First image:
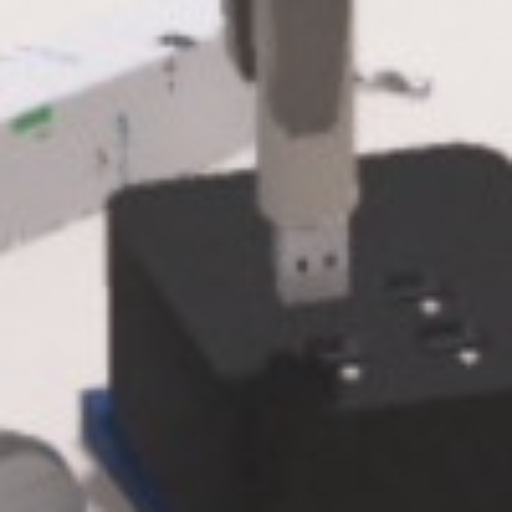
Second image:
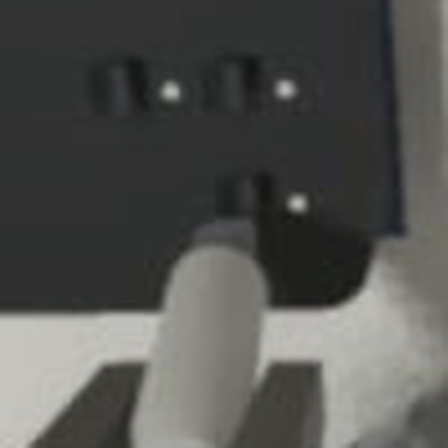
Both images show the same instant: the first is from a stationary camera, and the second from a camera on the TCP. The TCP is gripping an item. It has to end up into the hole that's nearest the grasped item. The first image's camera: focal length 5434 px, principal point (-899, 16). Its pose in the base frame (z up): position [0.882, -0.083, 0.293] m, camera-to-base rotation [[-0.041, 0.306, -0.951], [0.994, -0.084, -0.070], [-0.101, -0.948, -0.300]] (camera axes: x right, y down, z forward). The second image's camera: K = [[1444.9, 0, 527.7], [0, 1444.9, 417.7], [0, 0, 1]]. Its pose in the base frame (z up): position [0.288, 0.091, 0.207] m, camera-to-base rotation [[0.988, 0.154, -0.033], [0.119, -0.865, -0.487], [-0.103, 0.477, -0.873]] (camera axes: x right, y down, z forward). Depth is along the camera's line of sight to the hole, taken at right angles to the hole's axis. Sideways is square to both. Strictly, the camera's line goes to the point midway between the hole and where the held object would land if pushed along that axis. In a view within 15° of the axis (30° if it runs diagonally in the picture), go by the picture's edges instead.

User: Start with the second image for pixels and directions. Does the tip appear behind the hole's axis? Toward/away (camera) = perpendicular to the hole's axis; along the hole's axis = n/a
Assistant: Yes
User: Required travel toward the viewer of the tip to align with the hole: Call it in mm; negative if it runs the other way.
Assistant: 3.0
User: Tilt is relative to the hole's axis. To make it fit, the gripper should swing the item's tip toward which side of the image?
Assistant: Right
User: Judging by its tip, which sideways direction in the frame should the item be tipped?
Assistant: Right
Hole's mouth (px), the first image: (333, 351)
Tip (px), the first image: (308, 286)
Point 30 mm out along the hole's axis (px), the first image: (333, 134)
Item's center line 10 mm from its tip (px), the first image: (307, 218)
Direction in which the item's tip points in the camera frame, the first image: [0.12, 0.87, 0.49]
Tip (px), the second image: (227, 249)
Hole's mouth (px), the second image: (246, 203)
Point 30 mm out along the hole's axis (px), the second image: (199, 296)
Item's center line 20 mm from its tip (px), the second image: (213, 320)
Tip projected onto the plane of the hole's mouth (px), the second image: (240, 223)
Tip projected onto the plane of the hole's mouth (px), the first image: (309, 350)
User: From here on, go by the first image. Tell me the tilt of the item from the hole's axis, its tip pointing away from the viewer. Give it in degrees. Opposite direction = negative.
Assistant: 6
